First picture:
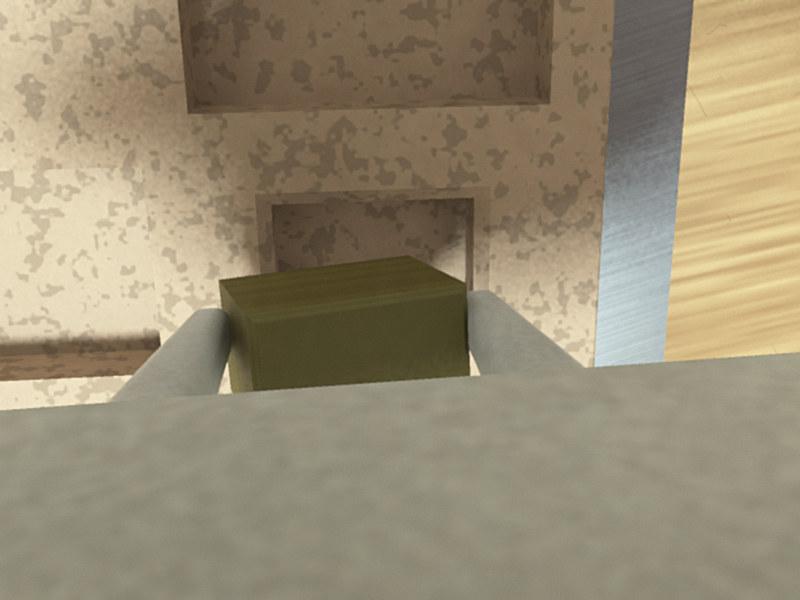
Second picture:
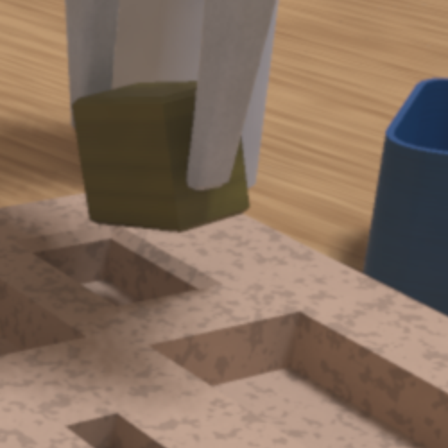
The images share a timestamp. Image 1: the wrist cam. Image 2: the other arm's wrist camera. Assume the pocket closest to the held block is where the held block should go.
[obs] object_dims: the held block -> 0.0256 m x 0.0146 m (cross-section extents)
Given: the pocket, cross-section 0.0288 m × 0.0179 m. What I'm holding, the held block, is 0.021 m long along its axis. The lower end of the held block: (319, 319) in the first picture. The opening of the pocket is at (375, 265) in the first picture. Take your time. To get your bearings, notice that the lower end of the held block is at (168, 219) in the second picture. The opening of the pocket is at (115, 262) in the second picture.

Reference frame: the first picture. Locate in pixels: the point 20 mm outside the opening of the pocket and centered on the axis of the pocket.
(384, 311)
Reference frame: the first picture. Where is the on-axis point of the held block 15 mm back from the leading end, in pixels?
(350, 348)
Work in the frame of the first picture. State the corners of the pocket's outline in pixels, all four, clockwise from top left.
(270, 207), (476, 200), (475, 319), (278, 328)
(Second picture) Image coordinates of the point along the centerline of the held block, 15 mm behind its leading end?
(155, 129)
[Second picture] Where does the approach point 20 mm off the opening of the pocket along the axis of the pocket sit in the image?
(124, 149)
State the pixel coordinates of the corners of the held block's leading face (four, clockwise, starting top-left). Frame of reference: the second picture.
(97, 224), (156, 206), (242, 213), (180, 232)
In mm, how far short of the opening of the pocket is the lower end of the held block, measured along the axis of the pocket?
9.8 mm
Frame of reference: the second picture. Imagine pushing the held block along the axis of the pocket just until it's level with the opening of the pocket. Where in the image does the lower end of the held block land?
(162, 274)
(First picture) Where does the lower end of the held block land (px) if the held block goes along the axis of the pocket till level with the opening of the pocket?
(319, 296)
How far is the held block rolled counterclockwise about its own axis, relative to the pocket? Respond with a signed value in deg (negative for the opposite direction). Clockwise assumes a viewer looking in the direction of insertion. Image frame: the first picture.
2
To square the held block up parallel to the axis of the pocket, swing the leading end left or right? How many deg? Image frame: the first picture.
15° right
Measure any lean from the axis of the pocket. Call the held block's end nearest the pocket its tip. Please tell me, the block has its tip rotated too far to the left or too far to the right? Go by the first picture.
Too far to the left.
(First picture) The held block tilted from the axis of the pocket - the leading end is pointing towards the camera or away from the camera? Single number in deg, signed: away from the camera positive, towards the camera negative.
5
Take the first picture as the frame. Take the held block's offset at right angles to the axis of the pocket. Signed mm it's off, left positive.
8.4 mm
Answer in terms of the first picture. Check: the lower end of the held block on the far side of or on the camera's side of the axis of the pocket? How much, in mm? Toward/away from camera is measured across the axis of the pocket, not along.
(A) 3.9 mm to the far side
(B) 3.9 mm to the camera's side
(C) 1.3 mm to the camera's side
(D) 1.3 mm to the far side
A
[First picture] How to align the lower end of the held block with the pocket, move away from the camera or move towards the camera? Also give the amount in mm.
3.9 mm towards
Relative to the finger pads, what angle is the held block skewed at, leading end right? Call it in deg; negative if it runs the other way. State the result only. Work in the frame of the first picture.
-15
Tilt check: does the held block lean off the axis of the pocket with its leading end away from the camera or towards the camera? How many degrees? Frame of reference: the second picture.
9° towards
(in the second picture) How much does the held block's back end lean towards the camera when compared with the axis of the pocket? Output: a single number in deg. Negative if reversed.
-9
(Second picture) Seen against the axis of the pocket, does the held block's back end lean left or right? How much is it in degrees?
13° left
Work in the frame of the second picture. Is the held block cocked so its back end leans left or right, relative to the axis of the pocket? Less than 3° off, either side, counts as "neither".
Left
